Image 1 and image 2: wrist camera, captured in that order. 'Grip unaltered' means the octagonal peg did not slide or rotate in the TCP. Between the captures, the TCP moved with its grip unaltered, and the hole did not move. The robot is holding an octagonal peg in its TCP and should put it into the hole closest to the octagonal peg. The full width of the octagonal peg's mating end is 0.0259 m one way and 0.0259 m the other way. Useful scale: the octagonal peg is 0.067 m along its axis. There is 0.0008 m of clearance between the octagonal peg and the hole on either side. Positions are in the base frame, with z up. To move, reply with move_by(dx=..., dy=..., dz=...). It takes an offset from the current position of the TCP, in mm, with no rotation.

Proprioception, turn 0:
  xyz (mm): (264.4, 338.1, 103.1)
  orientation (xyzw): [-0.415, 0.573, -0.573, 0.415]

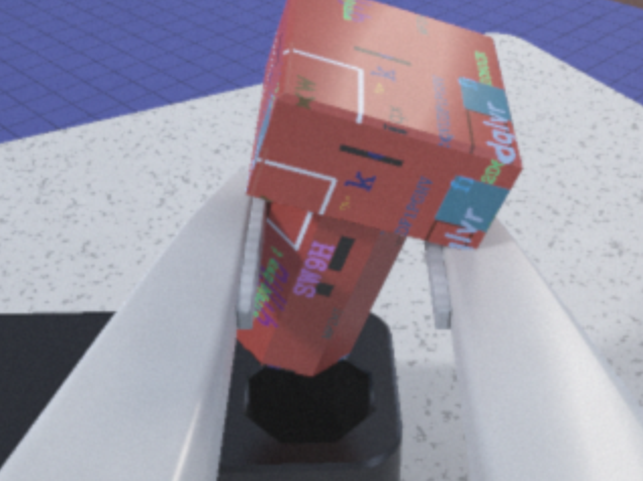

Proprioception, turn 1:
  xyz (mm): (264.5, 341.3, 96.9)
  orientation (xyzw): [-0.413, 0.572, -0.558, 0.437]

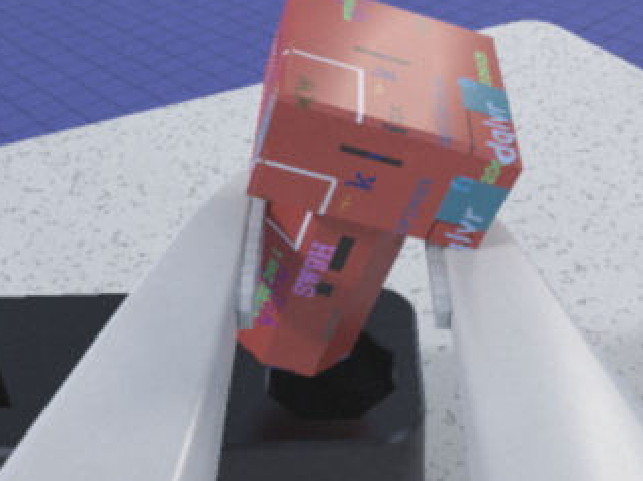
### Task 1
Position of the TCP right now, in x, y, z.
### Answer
(264.5, 341.3, 96.9)
